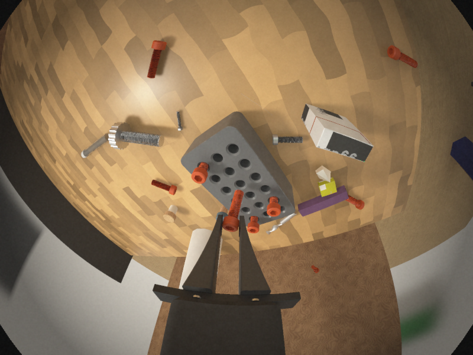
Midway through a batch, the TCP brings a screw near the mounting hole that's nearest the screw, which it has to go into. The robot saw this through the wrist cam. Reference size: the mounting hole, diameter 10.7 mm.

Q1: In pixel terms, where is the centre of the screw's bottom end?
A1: (239, 192)
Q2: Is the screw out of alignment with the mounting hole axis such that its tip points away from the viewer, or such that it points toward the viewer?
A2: Toward
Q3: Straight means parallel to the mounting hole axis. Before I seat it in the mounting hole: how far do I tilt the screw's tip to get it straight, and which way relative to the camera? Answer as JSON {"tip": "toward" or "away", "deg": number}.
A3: {"tip": "away", "deg": 7}
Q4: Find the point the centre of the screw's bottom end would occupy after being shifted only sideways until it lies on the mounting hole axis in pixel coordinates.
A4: (239, 192)
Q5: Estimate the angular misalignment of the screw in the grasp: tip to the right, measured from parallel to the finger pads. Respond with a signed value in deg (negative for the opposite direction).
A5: 11
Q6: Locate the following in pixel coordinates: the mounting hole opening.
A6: (240, 184)
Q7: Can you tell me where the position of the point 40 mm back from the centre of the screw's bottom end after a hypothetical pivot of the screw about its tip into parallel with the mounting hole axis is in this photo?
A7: (233, 223)
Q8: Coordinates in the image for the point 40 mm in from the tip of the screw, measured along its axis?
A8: (230, 225)
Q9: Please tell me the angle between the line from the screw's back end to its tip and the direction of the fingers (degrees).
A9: 21 degrees
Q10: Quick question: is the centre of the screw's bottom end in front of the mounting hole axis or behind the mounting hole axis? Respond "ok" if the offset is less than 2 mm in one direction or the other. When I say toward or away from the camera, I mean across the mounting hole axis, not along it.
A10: ok
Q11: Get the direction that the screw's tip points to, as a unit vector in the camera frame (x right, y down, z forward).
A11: [0.22, -0.71, 0.67]
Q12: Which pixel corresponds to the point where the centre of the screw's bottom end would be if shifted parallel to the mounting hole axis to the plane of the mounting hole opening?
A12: (240, 184)
